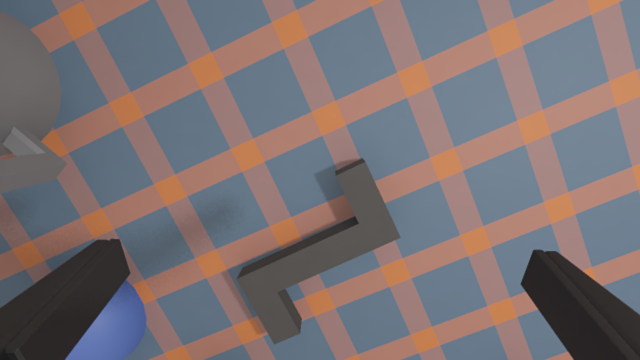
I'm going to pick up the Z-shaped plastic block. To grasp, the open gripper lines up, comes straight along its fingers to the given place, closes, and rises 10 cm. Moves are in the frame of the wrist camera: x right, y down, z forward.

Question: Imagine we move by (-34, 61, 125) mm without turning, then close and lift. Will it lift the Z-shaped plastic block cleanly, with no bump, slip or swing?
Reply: Yes.
